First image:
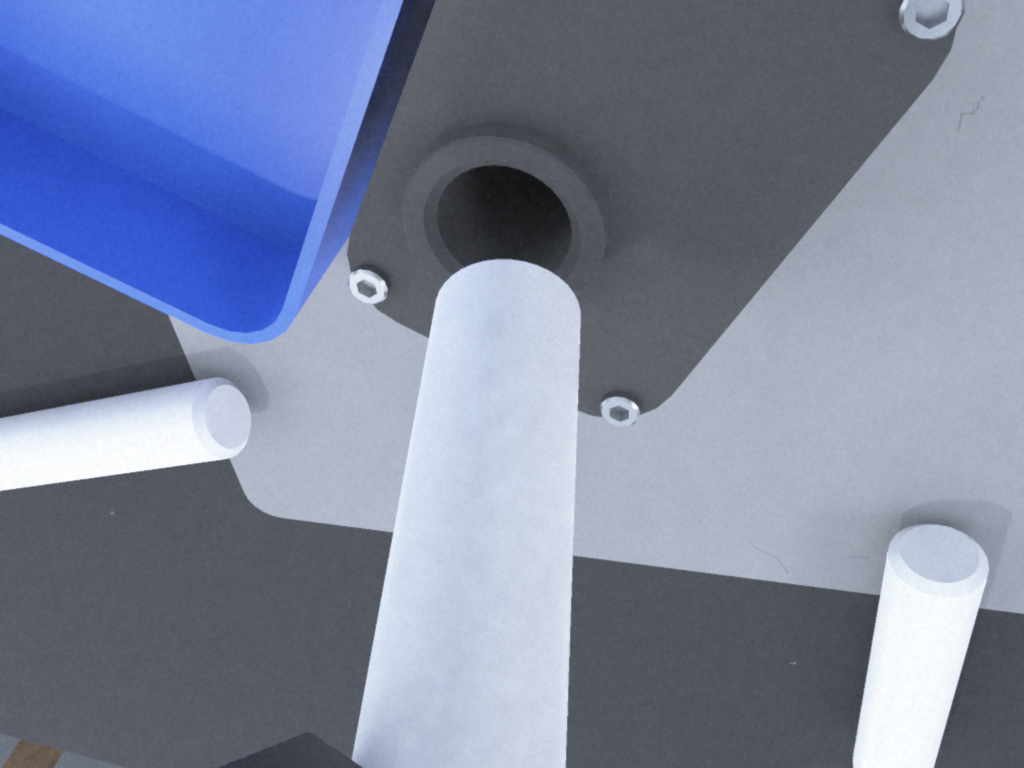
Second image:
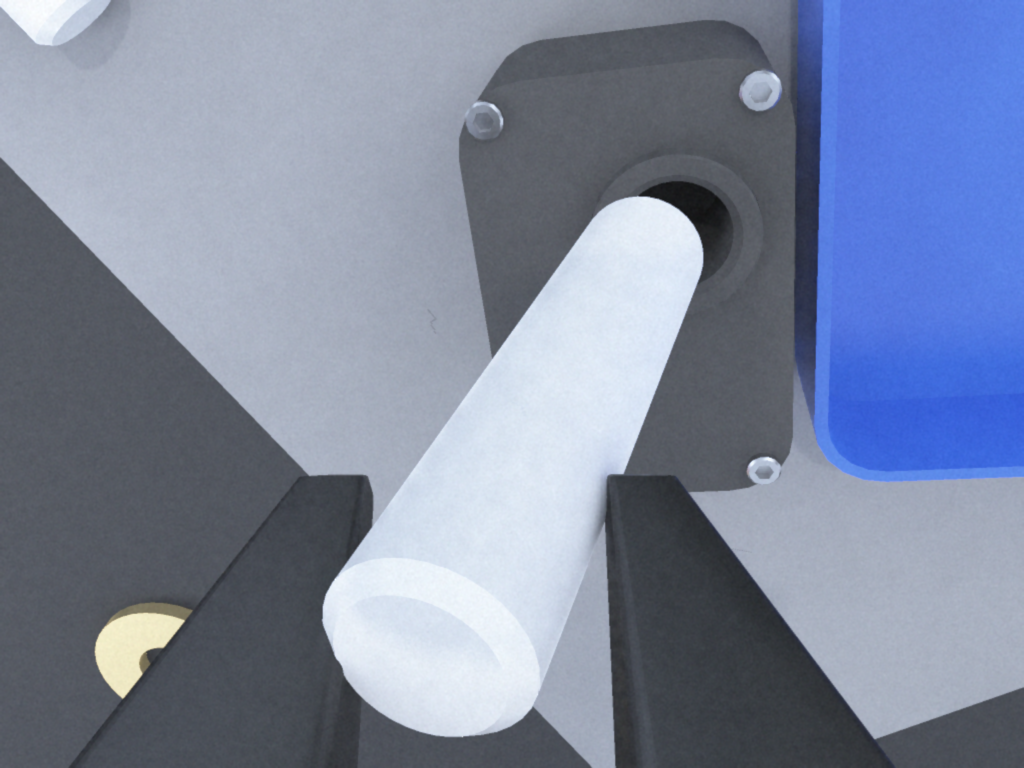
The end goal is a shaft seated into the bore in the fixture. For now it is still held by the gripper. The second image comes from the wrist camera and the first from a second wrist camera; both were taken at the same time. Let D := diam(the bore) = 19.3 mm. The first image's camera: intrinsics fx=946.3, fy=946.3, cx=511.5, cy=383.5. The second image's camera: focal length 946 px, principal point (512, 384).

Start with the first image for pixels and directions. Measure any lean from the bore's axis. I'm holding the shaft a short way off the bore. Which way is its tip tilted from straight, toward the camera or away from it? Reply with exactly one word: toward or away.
toward
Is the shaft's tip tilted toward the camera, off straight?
Yes.
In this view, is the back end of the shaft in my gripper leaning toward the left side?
No
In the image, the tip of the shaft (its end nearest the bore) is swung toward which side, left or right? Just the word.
left
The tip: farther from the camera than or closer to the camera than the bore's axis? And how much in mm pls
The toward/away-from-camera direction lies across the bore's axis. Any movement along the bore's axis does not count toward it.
Farther, 2.8 mm
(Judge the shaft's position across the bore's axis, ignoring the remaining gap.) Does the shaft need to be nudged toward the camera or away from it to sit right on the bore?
Toward it
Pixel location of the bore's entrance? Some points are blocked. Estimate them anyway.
(500, 233)
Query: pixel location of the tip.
(508, 304)
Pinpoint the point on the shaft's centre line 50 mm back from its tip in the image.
(470, 659)
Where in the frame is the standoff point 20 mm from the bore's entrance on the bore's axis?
(460, 322)
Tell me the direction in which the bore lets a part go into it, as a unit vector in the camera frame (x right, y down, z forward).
[0.24, -0.66, 0.71]
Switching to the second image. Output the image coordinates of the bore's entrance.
(675, 239)
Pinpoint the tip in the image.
(644, 250)
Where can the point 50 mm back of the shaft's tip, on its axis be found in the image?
(557, 411)
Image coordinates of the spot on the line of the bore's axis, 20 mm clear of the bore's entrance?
(678, 289)
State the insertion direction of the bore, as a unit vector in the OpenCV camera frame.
[0.12, -0.50, 0.86]
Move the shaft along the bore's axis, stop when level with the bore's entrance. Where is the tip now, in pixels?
(644, 228)
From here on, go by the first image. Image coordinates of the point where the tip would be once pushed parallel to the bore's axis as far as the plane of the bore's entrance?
(526, 262)
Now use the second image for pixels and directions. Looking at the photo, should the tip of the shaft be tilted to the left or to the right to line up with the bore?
To the left.
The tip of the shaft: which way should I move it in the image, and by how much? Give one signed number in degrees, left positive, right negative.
11°
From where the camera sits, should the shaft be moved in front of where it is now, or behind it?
behind
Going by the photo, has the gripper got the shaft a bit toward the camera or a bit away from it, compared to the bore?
A bit toward the camera, 2.3 mm.
